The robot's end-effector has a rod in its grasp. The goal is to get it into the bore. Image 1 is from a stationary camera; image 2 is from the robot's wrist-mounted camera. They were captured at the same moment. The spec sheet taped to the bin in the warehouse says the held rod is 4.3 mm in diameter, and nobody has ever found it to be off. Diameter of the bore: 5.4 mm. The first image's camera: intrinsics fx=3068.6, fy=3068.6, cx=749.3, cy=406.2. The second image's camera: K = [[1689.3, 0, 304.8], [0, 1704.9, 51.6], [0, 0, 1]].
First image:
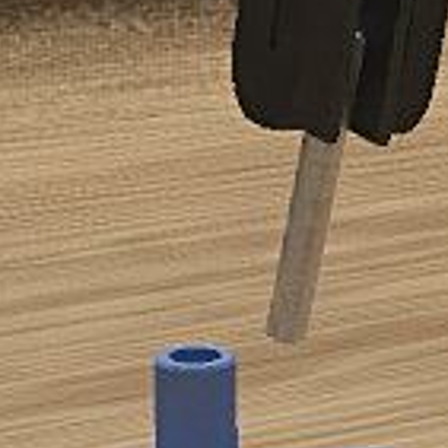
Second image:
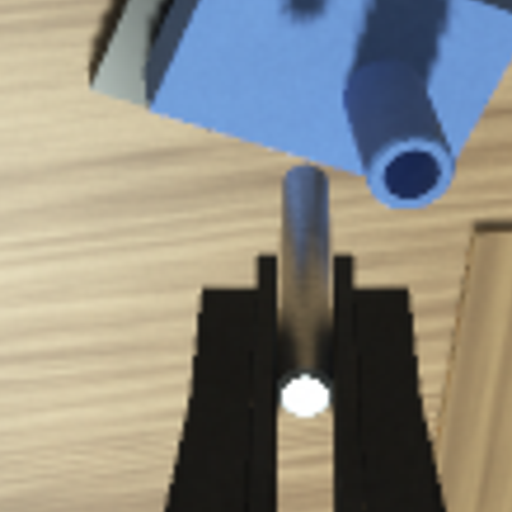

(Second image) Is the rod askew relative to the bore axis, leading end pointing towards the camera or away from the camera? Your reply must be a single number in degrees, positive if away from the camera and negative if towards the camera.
9
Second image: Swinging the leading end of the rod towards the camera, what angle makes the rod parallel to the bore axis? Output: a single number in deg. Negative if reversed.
9
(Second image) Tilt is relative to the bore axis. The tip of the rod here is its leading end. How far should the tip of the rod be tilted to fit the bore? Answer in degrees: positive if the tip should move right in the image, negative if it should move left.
-6°
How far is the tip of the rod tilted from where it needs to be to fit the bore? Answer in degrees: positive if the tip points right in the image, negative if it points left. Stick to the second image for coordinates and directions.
+6°
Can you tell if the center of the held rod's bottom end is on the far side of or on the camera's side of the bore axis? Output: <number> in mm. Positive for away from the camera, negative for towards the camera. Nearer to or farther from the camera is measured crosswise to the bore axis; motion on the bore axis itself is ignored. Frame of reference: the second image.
-3.0
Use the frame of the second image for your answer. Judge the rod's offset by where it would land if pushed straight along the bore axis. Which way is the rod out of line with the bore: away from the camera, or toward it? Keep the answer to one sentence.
It is out of line toward the camera.
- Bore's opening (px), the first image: [195, 355]
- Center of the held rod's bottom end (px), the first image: [284, 338]
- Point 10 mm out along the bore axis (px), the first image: [193, 260]
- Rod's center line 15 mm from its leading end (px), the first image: [311, 202]
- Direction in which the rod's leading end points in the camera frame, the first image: [-0.23, 0.92, 0.31]
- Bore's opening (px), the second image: [412, 174]
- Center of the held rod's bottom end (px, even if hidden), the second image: [305, 182]
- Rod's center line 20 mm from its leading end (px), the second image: [305, 300]
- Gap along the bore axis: 0.4 mm
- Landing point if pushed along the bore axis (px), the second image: [304, 180]
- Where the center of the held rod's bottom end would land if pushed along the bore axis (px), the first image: [284, 342]
